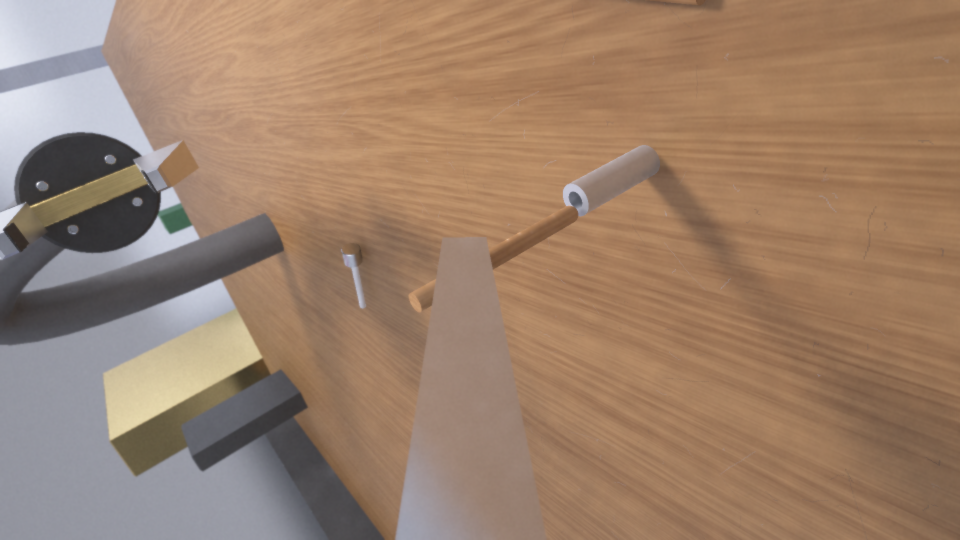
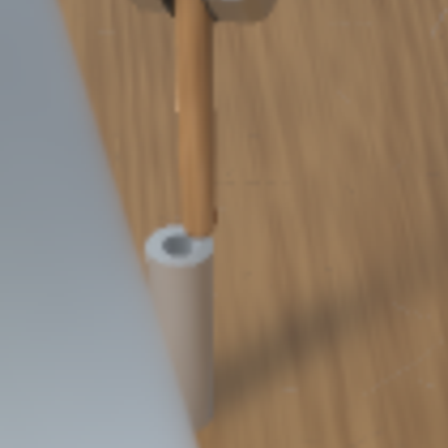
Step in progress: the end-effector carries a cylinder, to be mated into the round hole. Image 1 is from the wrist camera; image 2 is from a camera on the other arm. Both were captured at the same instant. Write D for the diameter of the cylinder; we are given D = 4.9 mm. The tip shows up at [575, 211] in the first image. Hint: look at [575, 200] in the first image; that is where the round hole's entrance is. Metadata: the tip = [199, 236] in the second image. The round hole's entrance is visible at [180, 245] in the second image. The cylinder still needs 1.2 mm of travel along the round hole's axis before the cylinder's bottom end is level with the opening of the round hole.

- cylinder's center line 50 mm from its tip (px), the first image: [429, 294]
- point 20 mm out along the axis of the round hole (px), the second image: [179, 123]
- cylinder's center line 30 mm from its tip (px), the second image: [194, 43]
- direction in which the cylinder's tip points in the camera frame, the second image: [0.08, 0.79, 0.61]
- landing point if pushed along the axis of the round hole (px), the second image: [199, 243]
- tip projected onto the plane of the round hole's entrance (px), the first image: [578, 209]

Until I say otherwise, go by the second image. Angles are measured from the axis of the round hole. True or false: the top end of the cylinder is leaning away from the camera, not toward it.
True

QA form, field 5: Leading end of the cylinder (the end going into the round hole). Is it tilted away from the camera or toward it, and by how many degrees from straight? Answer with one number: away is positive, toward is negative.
-3°

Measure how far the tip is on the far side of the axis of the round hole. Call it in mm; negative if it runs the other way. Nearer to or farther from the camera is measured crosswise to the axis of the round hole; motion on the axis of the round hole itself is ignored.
1

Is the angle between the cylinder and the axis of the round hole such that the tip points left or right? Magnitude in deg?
right, 1°
